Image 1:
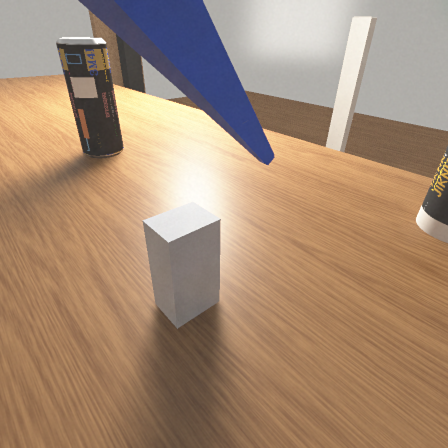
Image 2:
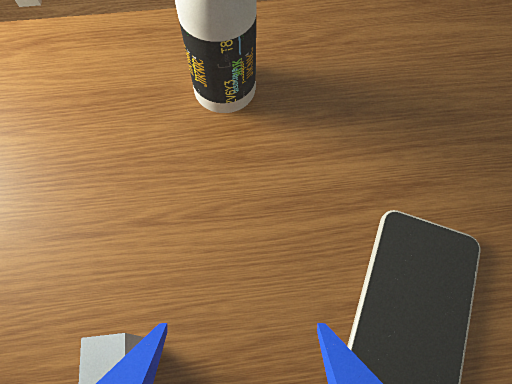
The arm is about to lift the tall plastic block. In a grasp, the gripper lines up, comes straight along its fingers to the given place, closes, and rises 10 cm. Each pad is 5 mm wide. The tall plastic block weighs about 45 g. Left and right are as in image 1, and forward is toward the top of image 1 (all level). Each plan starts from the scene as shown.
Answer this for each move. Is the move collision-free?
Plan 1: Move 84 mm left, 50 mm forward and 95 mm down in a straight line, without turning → No.
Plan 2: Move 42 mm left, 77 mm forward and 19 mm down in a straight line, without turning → Yes.
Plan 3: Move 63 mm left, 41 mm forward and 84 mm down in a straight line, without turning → No.
